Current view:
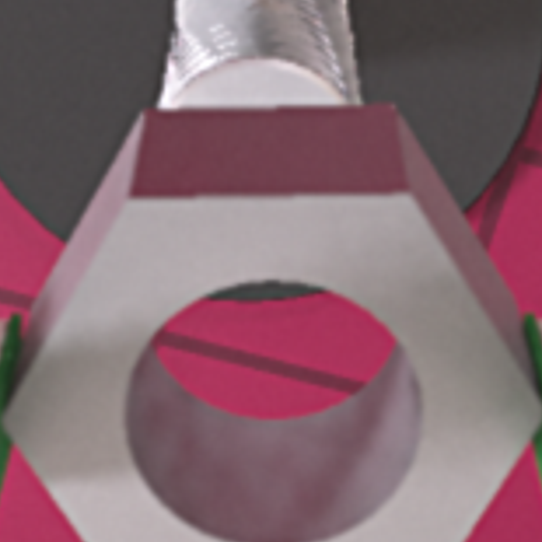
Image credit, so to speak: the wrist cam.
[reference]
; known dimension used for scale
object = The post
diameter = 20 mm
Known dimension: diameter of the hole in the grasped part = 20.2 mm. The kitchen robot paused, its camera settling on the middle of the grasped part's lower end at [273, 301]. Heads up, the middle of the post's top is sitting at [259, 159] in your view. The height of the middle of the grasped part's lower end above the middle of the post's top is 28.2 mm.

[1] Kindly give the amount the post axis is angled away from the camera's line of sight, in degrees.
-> 22°

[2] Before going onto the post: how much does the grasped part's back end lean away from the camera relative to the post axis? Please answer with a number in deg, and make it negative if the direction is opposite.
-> 0

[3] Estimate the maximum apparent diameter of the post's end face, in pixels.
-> 197 px

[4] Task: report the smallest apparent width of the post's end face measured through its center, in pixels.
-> 182 px

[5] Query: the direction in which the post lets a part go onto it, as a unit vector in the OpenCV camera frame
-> [0.00, -0.24, 0.97]

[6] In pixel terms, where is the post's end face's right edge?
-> [357, 160]

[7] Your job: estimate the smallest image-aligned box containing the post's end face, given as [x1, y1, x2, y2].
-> [161, 66, 357, 249]

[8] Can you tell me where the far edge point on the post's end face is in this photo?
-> [258, 250]

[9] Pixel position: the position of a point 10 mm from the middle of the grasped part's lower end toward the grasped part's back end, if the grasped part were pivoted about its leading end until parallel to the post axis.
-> [273, 366]

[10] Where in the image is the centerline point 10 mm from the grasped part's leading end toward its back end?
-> [273, 366]

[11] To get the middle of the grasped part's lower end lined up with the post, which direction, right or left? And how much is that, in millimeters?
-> Left, 1.3 mm

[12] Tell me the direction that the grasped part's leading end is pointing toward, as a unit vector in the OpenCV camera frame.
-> [0.00, -0.24, 0.97]

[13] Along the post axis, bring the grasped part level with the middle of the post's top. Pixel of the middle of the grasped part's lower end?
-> [273, 159]
